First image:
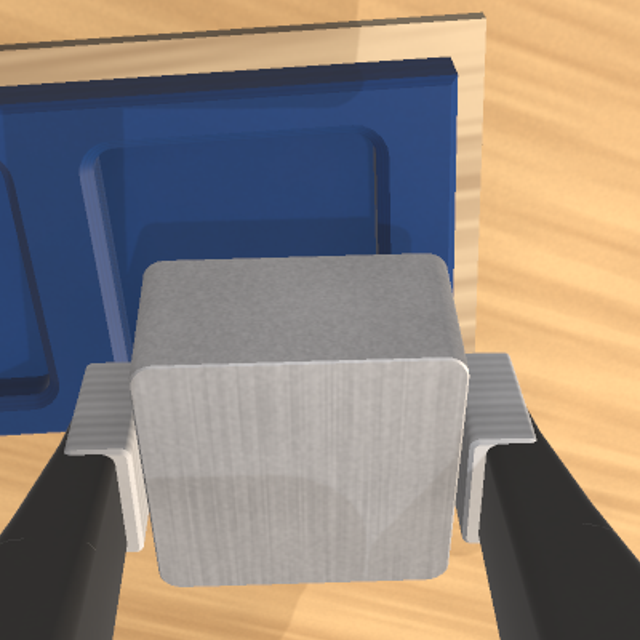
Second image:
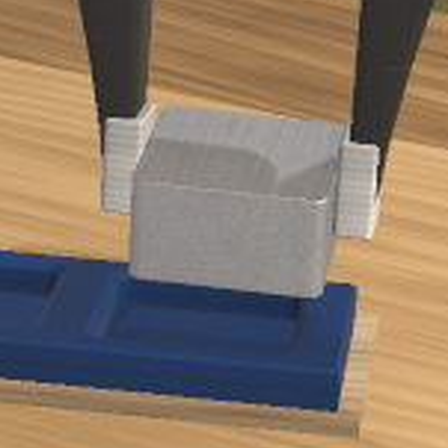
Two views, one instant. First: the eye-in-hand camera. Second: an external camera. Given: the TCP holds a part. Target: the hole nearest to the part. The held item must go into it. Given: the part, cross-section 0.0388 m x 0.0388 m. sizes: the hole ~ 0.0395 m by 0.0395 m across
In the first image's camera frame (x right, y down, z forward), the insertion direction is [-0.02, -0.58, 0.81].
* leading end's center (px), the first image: (298, 374)
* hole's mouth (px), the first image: (245, 274)
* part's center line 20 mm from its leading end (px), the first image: (301, 477)
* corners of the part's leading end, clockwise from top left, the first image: (140, 260), (448, 251), (429, 469), (171, 477)
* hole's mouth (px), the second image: (201, 310)
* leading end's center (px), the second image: (237, 246)
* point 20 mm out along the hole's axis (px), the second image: (207, 219)
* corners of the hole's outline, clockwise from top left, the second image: (120, 271), (304, 289), (287, 353), (92, 333)
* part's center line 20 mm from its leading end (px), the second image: (242, 157)
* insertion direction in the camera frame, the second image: [-0.07, 0.94, 0.33]
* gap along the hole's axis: 17.1 mm
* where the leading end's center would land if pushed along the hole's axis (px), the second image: (232, 325)
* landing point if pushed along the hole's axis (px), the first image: (296, 313)

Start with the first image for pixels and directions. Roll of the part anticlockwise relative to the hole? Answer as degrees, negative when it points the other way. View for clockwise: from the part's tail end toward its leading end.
-2

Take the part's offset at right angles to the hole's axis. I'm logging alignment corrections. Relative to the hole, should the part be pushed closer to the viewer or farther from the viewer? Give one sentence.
It should be pushed closer to the viewer.

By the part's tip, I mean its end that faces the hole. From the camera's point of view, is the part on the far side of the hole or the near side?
The far side

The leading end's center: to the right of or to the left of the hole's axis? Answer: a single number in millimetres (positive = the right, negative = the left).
7.7

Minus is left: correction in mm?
-7.7 mm

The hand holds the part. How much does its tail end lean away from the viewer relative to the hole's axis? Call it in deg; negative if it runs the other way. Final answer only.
7

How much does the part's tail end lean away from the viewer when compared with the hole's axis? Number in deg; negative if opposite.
7

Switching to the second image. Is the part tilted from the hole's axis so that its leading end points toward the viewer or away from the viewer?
away

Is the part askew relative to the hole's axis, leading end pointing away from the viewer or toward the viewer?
away
